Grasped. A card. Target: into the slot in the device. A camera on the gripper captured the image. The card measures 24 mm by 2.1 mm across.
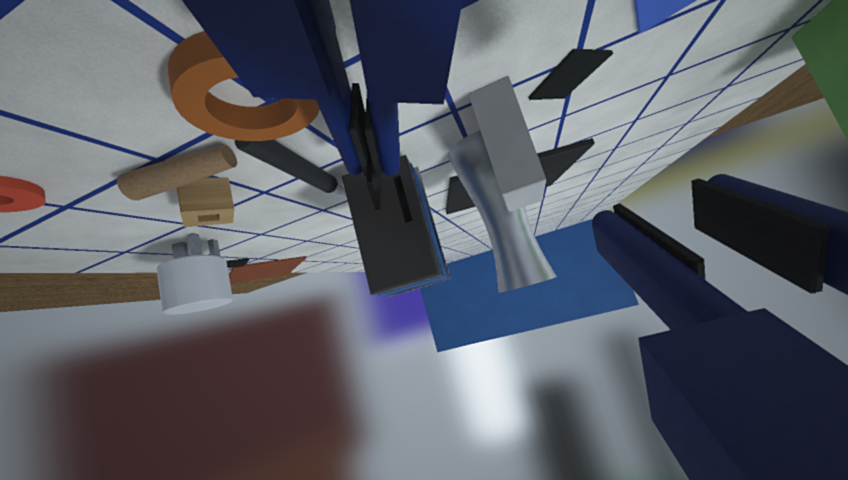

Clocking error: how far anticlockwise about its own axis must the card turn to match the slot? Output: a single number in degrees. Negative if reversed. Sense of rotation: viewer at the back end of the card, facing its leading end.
+16
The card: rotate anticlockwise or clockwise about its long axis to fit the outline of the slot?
Anticlockwise
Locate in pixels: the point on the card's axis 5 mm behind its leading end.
(377, 179)
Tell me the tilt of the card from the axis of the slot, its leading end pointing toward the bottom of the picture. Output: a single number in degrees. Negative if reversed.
+3
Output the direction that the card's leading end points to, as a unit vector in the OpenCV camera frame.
[-0.05, 0.19, 0.98]
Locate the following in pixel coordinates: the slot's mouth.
(402, 198)
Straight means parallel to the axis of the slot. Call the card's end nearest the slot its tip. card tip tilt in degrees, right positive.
-11
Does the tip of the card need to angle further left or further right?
Further right
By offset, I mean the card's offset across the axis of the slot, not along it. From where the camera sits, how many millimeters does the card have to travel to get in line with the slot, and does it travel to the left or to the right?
3.6 mm, to the right
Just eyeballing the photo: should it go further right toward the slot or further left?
It should go further right.
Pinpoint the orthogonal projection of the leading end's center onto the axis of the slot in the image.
(386, 179)
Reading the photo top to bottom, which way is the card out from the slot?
Toward the bottom
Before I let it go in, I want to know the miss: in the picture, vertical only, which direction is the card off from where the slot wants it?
Down
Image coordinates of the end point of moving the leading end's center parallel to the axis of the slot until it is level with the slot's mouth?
(396, 202)
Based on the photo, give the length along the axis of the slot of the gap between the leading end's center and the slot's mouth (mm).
32.4 mm
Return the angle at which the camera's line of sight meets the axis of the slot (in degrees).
19 degrees
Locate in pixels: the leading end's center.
(378, 183)
